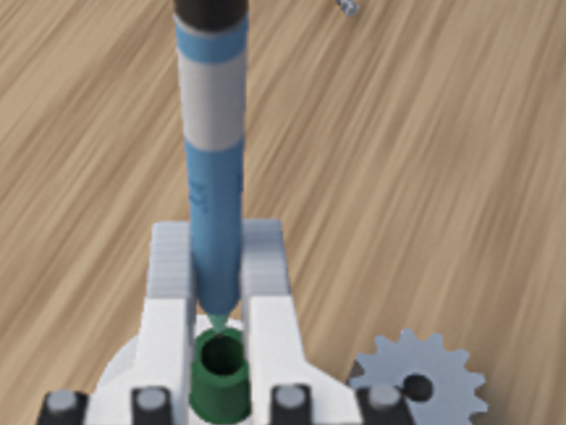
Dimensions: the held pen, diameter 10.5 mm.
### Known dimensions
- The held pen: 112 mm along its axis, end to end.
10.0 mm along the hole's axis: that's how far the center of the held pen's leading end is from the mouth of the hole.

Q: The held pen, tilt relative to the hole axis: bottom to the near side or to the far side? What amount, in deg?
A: 0.0 degrees

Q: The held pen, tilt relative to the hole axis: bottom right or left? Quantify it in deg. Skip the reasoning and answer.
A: 0.0 degrees

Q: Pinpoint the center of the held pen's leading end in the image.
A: (219, 336)

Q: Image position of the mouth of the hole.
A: (222, 355)

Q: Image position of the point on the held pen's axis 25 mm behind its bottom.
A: (218, 289)

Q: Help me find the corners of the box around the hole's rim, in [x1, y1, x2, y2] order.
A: [200, 335, 245, 376]

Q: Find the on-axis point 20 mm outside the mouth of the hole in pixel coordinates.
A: (222, 322)

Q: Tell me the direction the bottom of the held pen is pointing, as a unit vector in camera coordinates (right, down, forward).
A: [0.07, 0.46, 0.89]

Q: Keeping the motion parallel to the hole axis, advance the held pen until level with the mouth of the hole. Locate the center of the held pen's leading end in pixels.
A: (219, 352)

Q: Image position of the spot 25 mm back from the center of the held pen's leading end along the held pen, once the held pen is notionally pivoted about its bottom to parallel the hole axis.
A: (218, 289)
